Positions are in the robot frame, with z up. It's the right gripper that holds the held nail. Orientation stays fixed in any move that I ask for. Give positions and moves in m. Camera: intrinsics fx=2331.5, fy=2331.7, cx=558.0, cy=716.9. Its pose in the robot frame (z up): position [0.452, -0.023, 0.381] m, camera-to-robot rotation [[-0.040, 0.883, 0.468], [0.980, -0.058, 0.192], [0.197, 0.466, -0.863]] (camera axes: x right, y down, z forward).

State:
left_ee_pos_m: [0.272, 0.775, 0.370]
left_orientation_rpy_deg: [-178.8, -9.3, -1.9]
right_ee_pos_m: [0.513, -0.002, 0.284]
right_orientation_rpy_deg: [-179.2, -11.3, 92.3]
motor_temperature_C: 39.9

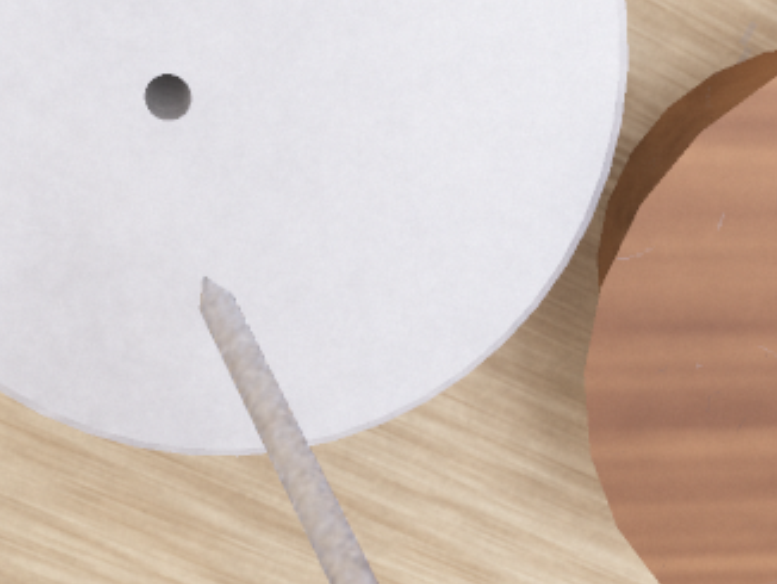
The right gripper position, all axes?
[0.513, -0.002, 0.284]
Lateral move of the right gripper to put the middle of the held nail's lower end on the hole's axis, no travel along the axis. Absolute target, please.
[0.509, -0.003, 0.284]
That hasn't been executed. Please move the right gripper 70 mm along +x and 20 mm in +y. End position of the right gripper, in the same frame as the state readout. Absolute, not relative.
[0.583, 0.018, 0.284]
